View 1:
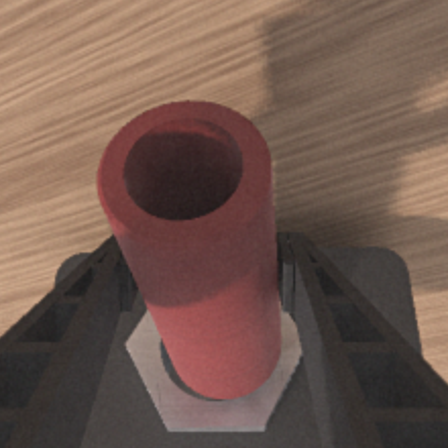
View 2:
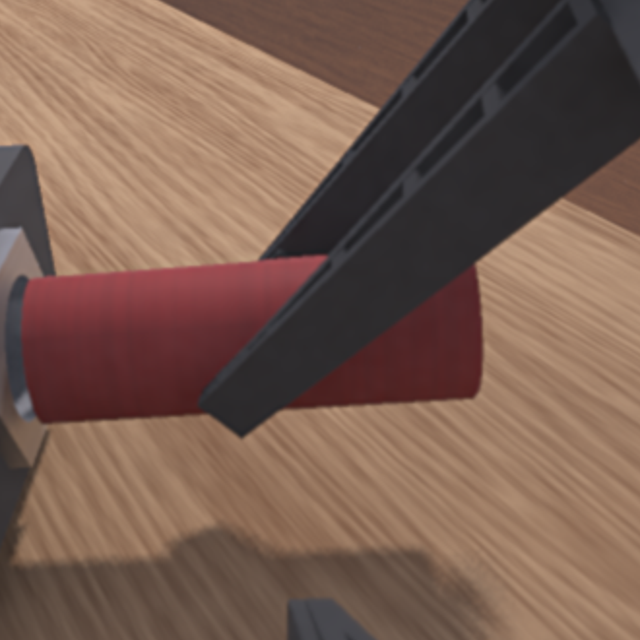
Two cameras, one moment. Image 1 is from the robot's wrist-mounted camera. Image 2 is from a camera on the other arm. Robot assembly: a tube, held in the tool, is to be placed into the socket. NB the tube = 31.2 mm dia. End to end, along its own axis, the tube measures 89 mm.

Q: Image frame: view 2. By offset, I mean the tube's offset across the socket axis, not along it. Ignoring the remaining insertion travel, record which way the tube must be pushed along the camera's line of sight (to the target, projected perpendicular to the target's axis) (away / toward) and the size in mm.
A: Away, 2.8 mm
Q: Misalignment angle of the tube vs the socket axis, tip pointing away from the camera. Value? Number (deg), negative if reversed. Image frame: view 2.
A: -2
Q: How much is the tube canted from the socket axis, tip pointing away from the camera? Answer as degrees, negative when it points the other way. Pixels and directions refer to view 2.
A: -2
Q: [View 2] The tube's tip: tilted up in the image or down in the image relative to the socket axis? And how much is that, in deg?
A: Down, 1°
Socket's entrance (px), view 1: (215,343)
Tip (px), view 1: (225,340)
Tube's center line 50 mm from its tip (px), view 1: (206,263)
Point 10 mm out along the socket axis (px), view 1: (214,330)
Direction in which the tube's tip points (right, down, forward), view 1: [0.09, 0.60, 0.80]
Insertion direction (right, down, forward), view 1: [0.04, 0.60, 0.80]
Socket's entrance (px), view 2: (26,348)
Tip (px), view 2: (40,351)
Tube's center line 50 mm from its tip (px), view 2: (276,335)
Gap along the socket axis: 3.7 mm
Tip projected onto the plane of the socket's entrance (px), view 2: (23,352)
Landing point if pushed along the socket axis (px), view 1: (225,345)
